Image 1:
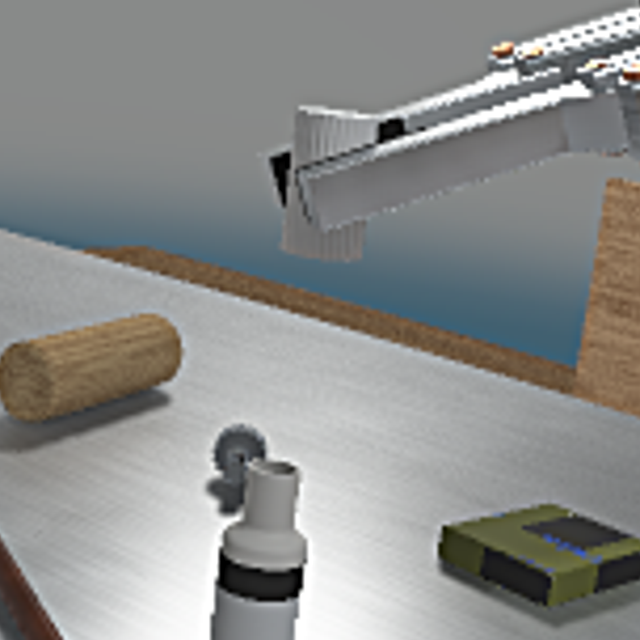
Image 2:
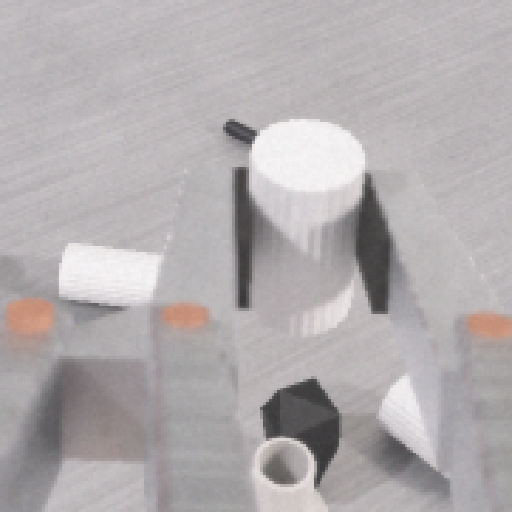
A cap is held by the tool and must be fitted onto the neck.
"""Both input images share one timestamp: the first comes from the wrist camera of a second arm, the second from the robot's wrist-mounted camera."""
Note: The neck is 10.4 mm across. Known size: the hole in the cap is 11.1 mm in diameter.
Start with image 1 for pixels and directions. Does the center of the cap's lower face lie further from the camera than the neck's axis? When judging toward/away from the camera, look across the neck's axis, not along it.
yes
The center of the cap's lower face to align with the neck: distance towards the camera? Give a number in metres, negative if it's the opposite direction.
0.0011
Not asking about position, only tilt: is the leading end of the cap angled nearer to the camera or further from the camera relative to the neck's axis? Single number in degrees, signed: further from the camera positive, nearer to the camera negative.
0
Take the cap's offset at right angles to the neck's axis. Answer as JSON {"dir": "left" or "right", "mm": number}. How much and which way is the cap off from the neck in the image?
{"dir": "right", "mm": 3.4}
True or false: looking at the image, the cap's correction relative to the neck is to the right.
False
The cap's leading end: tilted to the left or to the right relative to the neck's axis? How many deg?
0°
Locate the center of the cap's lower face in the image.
(320, 253)
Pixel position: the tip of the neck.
(274, 467)
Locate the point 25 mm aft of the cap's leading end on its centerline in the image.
(336, 119)
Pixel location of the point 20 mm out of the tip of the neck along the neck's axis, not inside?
(288, 366)
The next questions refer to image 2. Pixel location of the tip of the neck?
(284, 463)
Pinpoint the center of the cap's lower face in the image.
(297, 295)
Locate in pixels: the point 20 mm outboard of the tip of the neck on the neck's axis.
(289, 379)
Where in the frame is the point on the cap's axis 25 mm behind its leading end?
(307, 161)
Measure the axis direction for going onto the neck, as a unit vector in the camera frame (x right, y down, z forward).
[0.00, 0.86, 0.51]
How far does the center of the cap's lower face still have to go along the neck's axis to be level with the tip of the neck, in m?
0.0419 m
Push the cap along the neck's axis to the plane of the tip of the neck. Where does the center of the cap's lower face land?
(285, 481)
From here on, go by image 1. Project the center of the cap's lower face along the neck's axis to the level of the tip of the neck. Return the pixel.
(292, 468)
